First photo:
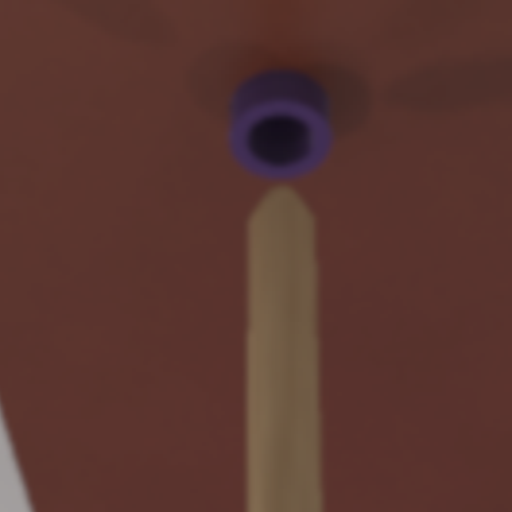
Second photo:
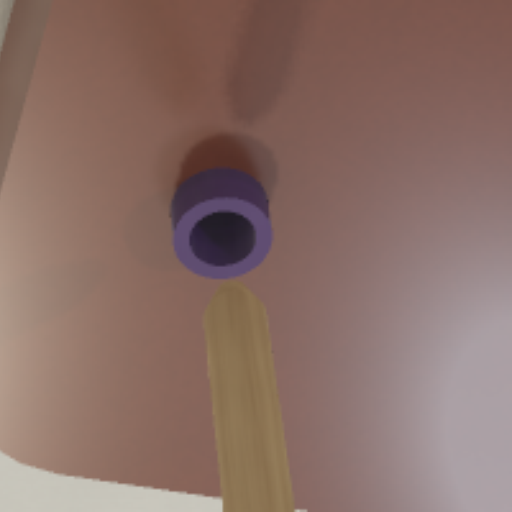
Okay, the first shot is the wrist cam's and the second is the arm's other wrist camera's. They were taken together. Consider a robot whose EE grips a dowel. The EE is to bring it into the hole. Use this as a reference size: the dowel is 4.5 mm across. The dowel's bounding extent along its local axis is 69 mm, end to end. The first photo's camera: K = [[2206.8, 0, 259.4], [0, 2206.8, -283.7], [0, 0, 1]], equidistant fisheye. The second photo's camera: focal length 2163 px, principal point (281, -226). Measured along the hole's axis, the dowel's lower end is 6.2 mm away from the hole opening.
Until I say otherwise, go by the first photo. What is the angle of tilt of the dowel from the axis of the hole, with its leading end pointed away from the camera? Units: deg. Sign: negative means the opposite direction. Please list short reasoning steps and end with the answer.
Leading end at (281, 198)
20 mm back along its center line: (283, 403)
If it were straight, that would be at (284, 401)
The difference has a component of 1.9 px away from the camera
At about 10.54 px/mm, that's 1.9 / 10.54 = 0.2 mm
Its tail end leans asin(0.2 / 20) = 1° that way, so its leading end points toward the camera
So: -1
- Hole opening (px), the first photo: (280, 140)
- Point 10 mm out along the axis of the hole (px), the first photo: (281, 231)
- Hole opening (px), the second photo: (222, 238)
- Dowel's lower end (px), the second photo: (231, 292)
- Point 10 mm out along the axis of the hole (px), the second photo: (232, 326)
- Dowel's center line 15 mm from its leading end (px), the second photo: (250, 439)
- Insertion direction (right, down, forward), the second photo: [-0.09, -0.42, 0.90]
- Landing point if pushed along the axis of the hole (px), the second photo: (225, 239)
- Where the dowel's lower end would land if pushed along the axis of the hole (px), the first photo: (281, 142)
